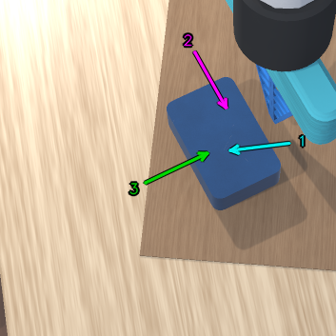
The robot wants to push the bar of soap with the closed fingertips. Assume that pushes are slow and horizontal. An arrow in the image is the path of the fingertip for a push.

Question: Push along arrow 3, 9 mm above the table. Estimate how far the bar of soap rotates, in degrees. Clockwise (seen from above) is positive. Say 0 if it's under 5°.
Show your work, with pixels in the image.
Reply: The push goes from (145, 182) to (207, 153).
In the image, it goes mostly right.
The center of mass is at (223, 143).
The push's line passes through the center of mass.
Pushing right, through the center of mass, slides it with almost no turn.
Answer: 0
